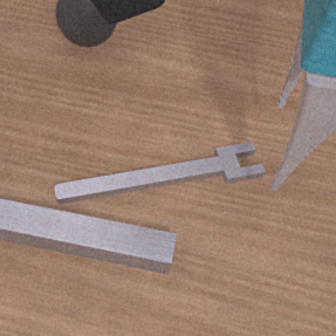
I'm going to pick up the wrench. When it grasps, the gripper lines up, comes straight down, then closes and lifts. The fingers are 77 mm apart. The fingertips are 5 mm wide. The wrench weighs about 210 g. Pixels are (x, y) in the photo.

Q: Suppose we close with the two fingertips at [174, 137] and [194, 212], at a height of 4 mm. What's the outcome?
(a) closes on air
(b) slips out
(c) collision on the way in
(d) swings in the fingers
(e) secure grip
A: e
